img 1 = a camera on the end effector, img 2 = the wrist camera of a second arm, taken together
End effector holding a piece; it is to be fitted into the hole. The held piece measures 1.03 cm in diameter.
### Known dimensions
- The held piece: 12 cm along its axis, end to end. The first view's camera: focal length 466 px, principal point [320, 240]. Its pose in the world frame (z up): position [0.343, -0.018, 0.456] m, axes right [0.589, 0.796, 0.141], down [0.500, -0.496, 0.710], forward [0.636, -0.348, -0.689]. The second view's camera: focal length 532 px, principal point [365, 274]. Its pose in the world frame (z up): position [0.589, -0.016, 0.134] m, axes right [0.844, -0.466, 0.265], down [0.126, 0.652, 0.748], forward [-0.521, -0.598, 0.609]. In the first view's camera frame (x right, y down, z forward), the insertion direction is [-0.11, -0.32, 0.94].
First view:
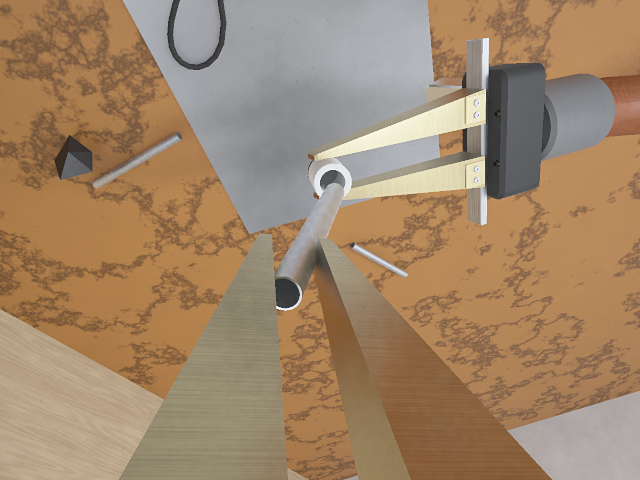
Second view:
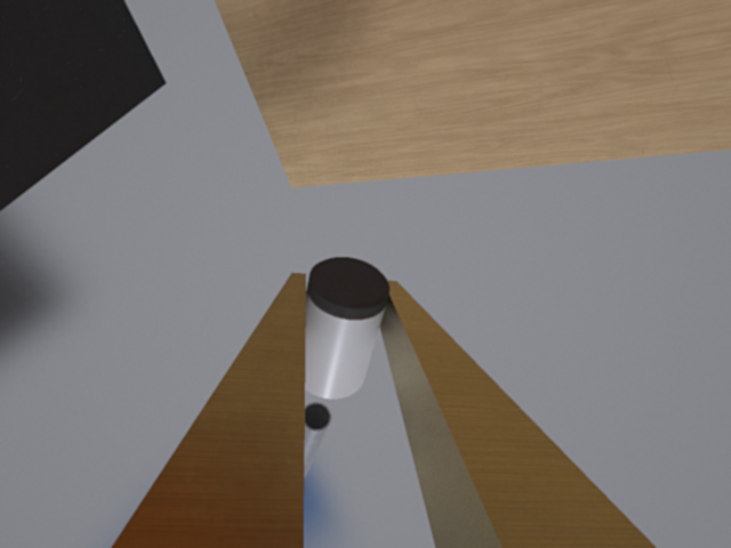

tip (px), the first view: [334, 192]
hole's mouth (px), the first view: [332, 182]
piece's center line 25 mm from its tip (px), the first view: [328, 205]
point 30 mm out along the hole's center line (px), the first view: [341, 194]
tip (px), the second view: [316, 416]
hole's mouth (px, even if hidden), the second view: [329, 371]
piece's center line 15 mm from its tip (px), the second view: [309, 433]
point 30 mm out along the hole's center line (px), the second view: [314, 432]
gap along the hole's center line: 24.9 mm
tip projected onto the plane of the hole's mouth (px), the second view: [328, 365]
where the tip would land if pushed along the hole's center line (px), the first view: [328, 183]
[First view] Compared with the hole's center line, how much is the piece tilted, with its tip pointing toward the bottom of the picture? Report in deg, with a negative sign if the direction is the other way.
0
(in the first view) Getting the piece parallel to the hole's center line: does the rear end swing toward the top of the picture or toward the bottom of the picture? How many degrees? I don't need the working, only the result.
0 degrees
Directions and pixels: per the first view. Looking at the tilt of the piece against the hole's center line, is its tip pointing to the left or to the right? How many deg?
15 degrees right
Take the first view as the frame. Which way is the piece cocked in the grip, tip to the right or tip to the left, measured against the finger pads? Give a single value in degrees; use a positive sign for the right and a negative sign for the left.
15
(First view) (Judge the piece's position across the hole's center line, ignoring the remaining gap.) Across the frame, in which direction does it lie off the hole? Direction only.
left
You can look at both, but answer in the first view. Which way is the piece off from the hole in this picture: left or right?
left
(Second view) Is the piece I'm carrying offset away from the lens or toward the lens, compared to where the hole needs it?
It's offset away from the lens.
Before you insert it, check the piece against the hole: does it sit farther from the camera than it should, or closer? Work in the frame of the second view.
Farther
